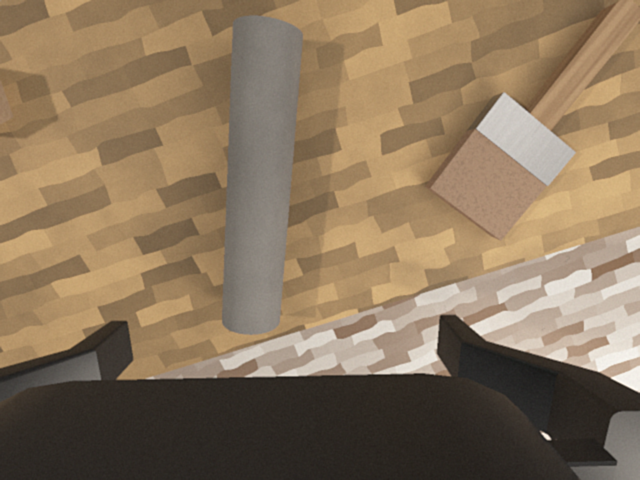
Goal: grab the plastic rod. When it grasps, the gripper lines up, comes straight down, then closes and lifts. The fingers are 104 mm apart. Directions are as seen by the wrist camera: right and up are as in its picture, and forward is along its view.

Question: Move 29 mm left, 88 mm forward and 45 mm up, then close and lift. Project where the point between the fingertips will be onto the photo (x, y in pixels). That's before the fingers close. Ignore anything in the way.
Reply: (252, 221)

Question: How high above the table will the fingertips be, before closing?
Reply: 30 mm

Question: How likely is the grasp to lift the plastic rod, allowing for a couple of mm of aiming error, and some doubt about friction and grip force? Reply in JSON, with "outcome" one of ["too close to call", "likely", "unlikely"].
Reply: {"outcome": "unlikely"}
